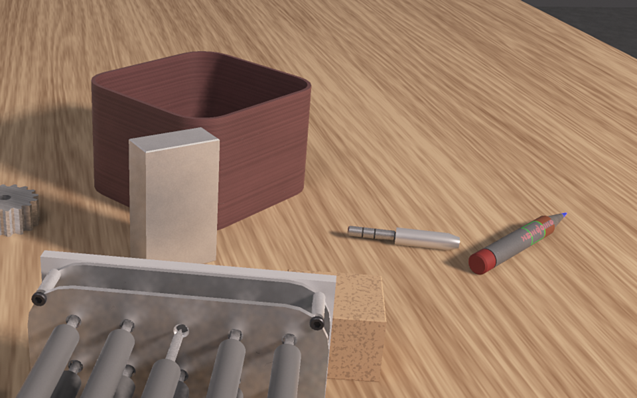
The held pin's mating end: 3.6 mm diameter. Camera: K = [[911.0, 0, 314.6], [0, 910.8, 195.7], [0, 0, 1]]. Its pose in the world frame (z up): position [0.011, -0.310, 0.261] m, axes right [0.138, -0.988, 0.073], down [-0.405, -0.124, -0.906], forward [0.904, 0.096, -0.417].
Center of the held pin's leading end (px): (180, 329)
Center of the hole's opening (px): (181, 330)
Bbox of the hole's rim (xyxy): [175, 325, 187, 335]
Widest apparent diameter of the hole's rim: 12 px
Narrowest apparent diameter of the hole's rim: 10 px
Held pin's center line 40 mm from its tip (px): (159, 389)
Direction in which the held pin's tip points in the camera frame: [0.04, -0.38, 0.92]
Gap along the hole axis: 1.5 mm
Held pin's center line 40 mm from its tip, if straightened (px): (159, 393)
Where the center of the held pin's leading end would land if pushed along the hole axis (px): (181, 327)
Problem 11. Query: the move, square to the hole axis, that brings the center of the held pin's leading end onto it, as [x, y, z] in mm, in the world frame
[0.0, 0.0, -1.4]
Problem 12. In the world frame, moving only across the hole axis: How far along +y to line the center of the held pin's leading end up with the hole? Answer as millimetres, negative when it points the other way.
0.0
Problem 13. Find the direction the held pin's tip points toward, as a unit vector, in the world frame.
[0.99, 0.09, -0.04]
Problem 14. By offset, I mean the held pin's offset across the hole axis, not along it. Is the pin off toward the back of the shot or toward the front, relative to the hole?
Toward the front
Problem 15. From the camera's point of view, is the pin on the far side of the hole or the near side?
The near side
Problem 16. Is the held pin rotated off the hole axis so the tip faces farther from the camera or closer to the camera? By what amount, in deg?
Farther, 2 degrees
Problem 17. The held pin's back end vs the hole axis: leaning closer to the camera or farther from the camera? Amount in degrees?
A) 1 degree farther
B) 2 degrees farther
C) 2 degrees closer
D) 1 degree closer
C
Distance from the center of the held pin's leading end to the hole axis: 1.4 mm
